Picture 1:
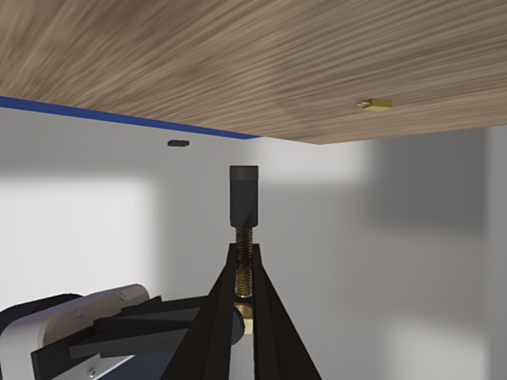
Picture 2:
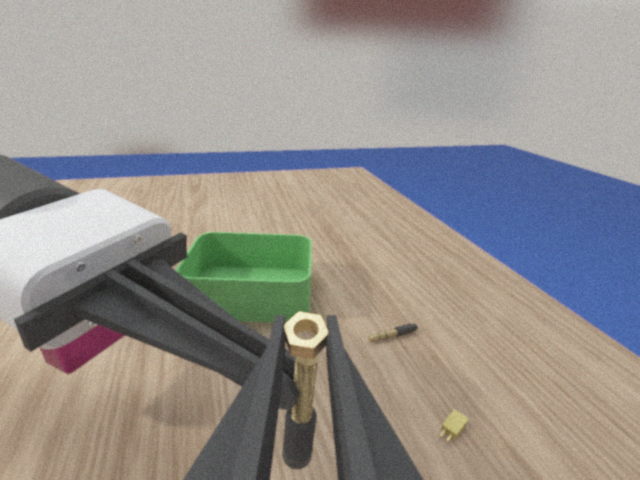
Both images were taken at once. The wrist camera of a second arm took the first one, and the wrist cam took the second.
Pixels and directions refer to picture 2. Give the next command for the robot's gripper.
Tilt the gripped object's rear end 3° right and 11° away from the camera, pivoting on its leading end. Shift the gripped object 1 mm right. Then guide it straight on.
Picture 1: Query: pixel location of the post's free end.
[244, 293]
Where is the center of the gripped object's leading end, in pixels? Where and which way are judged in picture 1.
[243, 310]
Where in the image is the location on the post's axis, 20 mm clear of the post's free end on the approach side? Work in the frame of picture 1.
[244, 327]
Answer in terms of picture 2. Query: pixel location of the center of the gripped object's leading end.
[305, 341]
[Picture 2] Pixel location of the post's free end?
[307, 357]
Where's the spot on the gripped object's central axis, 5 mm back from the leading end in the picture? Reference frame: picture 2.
[305, 334]
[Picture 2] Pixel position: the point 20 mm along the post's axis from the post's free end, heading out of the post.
[311, 322]
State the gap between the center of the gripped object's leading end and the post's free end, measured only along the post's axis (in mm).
9
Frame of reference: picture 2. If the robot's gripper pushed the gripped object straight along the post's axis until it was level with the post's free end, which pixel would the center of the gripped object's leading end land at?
[304, 357]
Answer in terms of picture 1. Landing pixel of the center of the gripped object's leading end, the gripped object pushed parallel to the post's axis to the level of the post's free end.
[243, 294]
